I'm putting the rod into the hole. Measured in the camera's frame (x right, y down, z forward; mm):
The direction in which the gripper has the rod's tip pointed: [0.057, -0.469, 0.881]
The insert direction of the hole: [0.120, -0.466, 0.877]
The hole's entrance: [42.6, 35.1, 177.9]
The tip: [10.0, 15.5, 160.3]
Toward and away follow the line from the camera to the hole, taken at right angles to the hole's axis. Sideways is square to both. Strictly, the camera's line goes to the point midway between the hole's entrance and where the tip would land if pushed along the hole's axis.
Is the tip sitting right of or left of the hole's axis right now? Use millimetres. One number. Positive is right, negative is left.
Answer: -29

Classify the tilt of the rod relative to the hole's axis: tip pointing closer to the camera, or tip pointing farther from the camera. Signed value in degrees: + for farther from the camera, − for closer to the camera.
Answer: 0

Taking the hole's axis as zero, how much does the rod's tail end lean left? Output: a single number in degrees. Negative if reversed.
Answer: -4

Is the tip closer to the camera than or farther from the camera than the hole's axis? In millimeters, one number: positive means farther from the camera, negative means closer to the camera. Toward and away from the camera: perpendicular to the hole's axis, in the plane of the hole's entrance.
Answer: -28
